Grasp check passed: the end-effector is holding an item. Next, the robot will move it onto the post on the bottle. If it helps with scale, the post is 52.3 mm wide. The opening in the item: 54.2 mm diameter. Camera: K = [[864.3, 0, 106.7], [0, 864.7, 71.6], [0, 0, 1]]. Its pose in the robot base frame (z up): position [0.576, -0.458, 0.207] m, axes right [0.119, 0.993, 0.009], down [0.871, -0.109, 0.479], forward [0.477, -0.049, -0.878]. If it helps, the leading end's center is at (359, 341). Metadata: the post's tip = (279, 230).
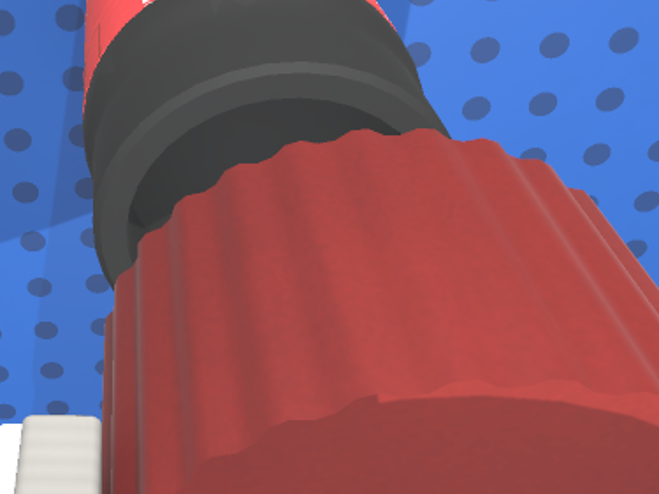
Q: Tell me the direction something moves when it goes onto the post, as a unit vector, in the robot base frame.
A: [0.00, 0.00, -1.00]

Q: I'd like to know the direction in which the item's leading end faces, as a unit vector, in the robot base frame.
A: [-0.02, 0.03, -1.00]

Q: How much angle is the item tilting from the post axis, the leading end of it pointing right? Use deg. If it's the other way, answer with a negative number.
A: 2

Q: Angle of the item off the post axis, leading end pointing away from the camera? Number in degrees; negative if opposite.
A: -1

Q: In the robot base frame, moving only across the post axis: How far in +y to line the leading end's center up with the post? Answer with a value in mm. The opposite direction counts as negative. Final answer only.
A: -5.4
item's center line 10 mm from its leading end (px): (381, 412)
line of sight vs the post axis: 40°
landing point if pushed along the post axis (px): (318, 224)
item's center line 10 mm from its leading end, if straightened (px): (384, 411)
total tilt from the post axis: 2°
